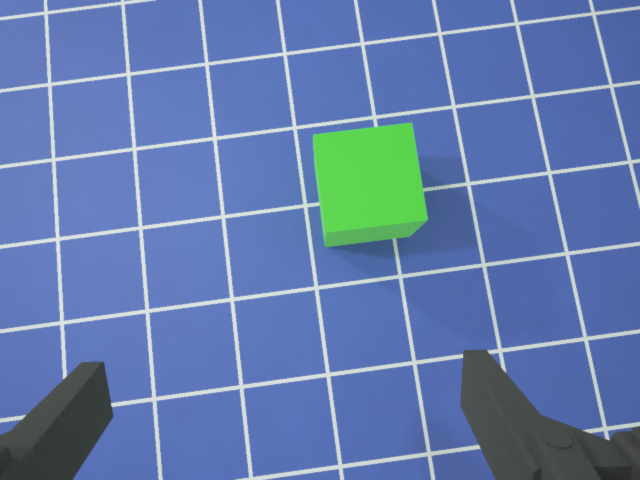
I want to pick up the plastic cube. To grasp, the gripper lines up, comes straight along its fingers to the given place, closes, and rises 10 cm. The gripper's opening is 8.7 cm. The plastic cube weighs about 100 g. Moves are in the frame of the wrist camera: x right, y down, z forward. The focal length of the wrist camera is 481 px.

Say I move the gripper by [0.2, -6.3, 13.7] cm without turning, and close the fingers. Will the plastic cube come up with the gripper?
No.

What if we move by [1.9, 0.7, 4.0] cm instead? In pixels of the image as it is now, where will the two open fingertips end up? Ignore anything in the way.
[218, 374] and [482, 366]

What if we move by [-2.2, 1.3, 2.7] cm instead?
[74, 404] and [360, 395]

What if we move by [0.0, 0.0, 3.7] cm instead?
[159, 354] and [427, 345]

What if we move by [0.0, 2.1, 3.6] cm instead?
[158, 421] and [429, 412]

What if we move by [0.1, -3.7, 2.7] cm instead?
[152, 239] and [439, 230]

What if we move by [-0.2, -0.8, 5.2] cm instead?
[166, 321] and [412, 314]

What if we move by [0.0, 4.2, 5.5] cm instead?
[175, 459] and [416, 452]
